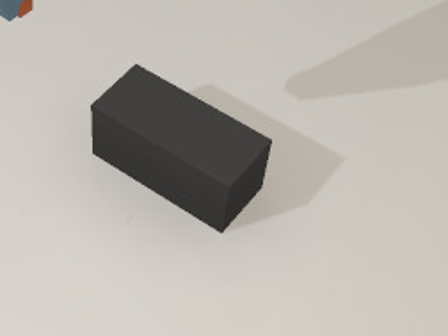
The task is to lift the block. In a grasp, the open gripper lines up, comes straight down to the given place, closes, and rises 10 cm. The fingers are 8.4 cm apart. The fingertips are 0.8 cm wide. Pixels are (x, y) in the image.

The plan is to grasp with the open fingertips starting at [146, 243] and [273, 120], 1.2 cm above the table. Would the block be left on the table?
No.
